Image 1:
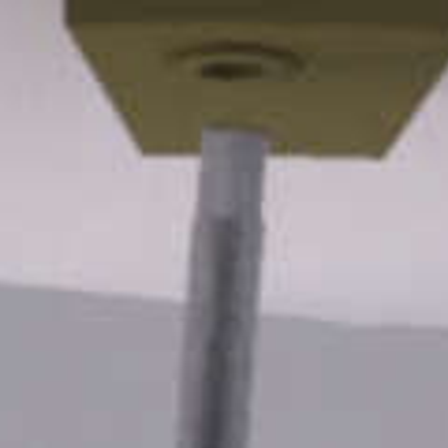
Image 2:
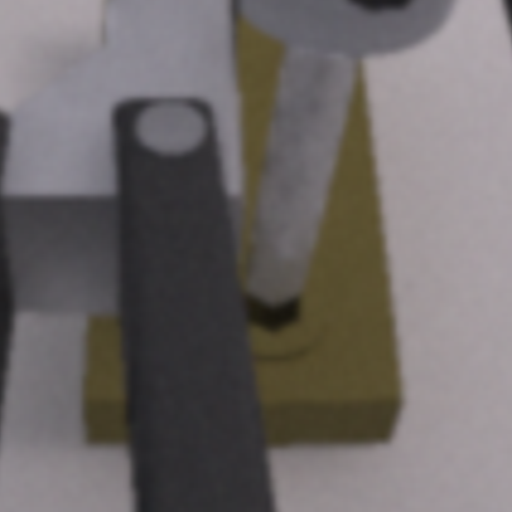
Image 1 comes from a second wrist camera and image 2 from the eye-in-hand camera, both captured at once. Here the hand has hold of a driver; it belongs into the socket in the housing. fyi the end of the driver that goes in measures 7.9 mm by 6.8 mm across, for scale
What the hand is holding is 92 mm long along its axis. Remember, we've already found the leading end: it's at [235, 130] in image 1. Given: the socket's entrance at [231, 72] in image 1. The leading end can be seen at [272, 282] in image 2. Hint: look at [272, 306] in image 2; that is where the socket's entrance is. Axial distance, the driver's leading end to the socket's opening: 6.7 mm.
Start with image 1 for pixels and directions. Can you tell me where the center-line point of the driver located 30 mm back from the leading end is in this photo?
[215, 403]

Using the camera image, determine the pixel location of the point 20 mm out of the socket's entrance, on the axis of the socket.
[229, 250]

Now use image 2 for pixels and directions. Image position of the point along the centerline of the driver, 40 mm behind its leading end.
[322, 53]

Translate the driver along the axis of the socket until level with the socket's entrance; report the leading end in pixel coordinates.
[268, 310]

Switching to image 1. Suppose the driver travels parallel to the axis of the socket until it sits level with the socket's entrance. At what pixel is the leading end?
[236, 71]

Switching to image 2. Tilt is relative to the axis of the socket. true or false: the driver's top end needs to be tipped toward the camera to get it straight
true

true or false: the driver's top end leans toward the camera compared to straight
false

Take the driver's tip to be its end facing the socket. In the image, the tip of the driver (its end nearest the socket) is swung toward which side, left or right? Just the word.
left

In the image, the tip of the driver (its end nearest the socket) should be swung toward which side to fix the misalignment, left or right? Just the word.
right

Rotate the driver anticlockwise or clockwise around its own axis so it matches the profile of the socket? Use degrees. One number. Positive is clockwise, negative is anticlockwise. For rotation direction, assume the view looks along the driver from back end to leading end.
+1

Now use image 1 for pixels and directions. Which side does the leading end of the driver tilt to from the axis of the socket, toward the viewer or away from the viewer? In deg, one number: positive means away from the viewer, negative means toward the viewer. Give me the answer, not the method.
-4

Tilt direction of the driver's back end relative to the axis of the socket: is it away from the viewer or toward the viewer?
away

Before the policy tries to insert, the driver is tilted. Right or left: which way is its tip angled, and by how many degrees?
Right, 4 degrees

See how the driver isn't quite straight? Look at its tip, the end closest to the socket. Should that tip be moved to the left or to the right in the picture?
Left
